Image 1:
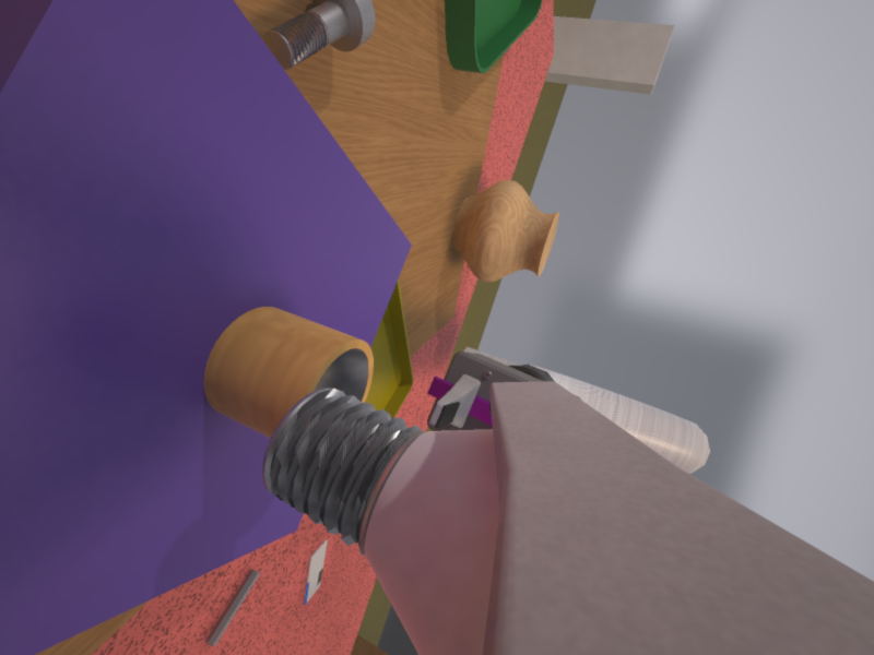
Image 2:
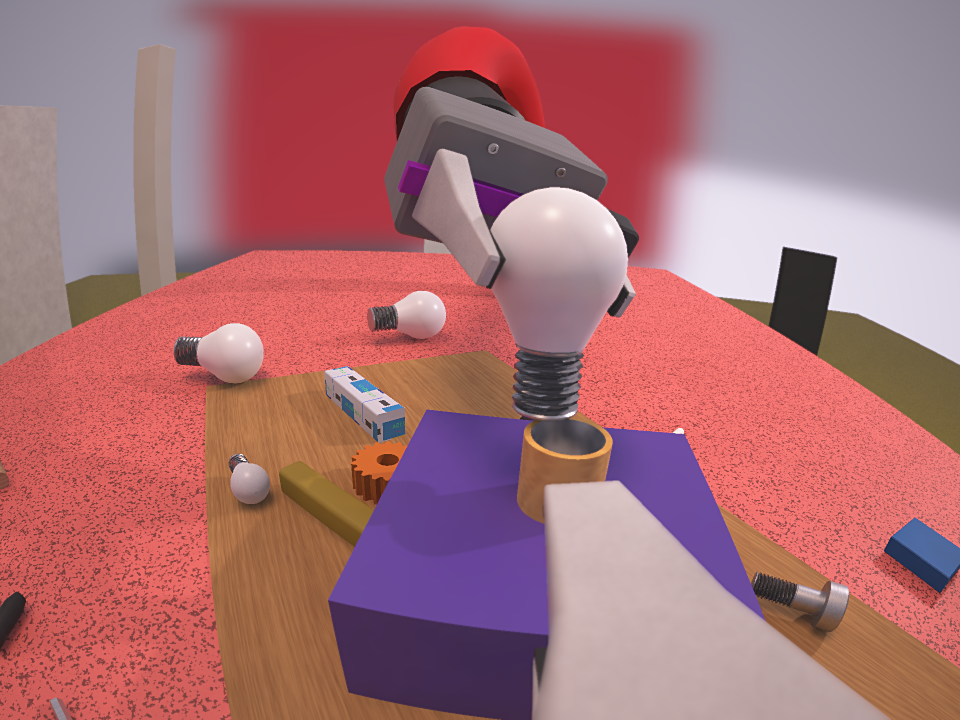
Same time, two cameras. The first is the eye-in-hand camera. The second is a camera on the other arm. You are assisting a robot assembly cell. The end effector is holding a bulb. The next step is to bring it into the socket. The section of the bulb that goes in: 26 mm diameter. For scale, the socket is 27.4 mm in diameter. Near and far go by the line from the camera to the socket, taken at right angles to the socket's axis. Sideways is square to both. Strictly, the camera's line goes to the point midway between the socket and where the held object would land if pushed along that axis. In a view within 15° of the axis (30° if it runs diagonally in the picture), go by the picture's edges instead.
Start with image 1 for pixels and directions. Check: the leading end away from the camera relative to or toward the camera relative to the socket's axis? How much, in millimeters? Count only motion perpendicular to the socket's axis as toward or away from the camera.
11.9 mm toward
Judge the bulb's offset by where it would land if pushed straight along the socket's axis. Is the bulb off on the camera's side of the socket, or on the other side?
the camera's side
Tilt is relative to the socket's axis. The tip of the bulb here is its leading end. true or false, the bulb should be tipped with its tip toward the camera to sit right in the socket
true
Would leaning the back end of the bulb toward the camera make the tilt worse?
Yes
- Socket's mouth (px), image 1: (340, 397)
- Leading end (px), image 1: (306, 438)
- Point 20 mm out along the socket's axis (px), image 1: (407, 427)
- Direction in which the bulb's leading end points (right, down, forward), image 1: [-0.87, -0.31, 0.37]
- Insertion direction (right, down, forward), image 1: [-0.90, -0.31, 0.30]
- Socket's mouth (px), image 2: (568, 435)
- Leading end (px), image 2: (544, 409)
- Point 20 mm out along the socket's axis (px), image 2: (575, 384)
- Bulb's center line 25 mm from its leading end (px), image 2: (549, 345)
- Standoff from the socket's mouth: 3.0 mm
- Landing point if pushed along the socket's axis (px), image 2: (543, 416)
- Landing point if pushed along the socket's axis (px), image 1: (295, 433)
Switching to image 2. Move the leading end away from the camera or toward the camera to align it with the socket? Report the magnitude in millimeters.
13.3 mm toward
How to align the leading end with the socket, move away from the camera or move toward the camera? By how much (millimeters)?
13.3 mm toward
